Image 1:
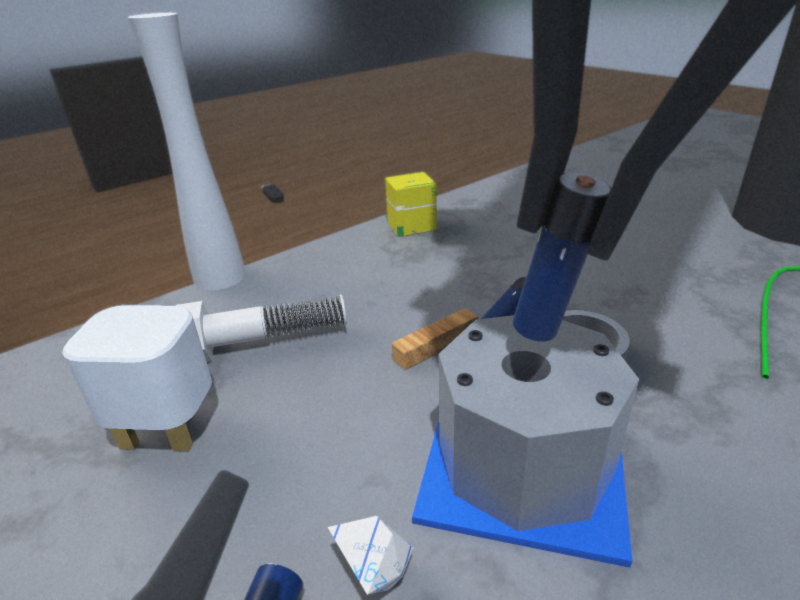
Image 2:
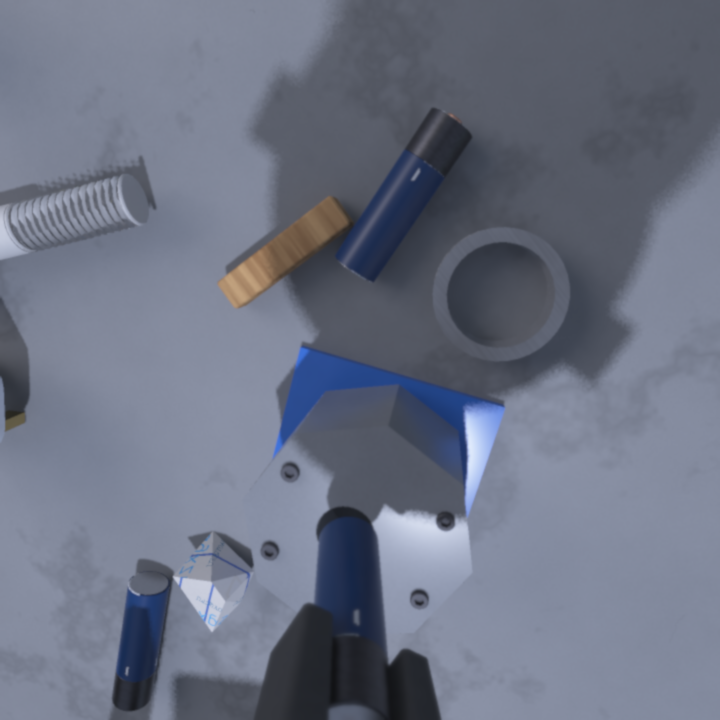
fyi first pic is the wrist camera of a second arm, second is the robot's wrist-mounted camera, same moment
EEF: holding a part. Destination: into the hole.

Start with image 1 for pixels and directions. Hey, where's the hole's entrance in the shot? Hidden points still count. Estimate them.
(526, 365)
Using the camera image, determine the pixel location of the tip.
(534, 326)
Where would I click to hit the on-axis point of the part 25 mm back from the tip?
(557, 262)
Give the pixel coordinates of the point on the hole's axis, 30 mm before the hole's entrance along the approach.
(534, 286)
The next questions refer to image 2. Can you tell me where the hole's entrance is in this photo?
(345, 534)
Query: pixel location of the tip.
(348, 541)
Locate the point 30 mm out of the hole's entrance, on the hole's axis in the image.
(323, 604)
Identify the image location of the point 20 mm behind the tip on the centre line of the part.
(348, 601)
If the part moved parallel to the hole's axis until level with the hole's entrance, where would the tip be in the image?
(355, 518)
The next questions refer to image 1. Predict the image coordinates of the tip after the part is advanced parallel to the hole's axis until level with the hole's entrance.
(531, 356)
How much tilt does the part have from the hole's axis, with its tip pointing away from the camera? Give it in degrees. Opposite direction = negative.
4
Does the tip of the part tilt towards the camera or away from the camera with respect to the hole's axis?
Away
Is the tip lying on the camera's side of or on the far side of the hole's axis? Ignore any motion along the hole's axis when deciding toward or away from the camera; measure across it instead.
Far side
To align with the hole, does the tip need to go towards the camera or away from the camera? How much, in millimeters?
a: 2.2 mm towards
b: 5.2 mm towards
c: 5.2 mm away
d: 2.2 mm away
b
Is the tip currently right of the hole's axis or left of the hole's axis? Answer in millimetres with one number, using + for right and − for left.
1.3
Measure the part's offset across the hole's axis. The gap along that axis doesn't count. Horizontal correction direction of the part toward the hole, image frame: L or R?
L
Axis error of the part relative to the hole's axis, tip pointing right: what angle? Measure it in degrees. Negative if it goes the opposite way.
-10
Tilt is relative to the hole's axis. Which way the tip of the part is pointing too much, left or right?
It points too much to the left.
